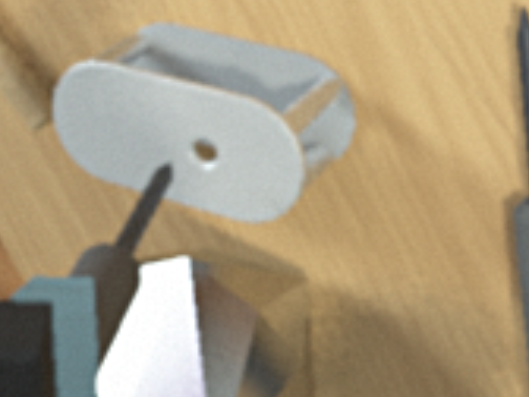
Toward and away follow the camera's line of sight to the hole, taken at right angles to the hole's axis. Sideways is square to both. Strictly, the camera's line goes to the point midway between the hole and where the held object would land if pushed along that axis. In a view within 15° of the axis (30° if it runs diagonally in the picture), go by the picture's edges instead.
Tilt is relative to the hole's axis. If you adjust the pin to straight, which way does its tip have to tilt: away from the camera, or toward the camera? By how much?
Toward the camera, 12 degrees

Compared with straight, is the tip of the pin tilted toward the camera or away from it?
The tip is tilted 12° away from the camera.

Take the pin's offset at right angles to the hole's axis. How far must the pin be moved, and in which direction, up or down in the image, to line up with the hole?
2.3 mm down

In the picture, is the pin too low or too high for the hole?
It's too high in the picture.

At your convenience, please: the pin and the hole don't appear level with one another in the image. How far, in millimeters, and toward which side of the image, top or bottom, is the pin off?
Toward the top, 2.3 mm

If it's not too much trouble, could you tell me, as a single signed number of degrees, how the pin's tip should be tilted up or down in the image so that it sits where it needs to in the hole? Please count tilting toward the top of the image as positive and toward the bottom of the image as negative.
-11°

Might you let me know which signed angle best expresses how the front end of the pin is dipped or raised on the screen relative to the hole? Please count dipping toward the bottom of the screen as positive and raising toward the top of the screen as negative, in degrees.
-11°

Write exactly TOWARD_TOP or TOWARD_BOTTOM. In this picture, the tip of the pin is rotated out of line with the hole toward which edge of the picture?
TOWARD_TOP
